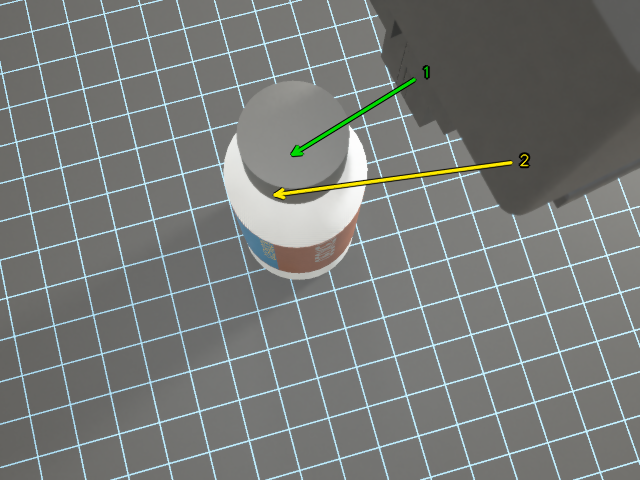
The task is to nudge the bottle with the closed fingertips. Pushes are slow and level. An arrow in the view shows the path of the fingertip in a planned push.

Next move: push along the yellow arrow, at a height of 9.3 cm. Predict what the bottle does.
It starts to tip over.
